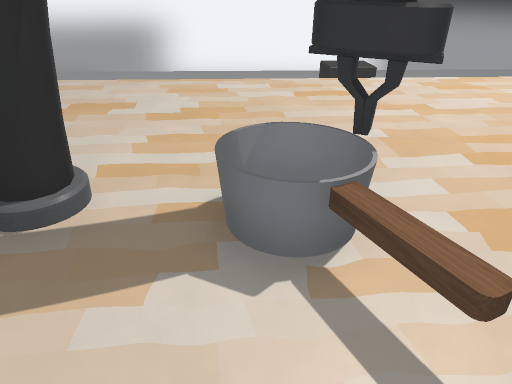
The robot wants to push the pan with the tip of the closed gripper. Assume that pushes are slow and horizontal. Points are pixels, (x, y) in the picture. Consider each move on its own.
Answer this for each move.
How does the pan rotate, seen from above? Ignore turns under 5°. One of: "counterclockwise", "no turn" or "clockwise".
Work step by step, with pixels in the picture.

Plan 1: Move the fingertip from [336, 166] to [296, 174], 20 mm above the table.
Center of mass: [296, 194]
Looking along the push, its line passes 42 mm right of the center of mass.
Pushing on the right turns it counterclockwise.
Answer: counterclockwise

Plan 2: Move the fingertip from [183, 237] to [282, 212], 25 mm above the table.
Center of mass: [296, 194]
Looking along the push, its line passes 18 mm right of the center of mass.
Pushing on the right turns it counterclockwise.
Answer: counterclockwise

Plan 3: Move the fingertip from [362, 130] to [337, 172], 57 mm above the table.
Center of mass: [296, 194]
Looking along the push, its line passes 32 mm left of the center of mass.
Pushing on the left turns it clockwise.
Answer: clockwise

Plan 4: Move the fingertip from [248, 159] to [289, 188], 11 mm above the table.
Center of mass: [296, 194]
Looking along the push, its line passes 19 mm left of the center of mass.
Pushing on the left turns it clockwise.
Answer: clockwise
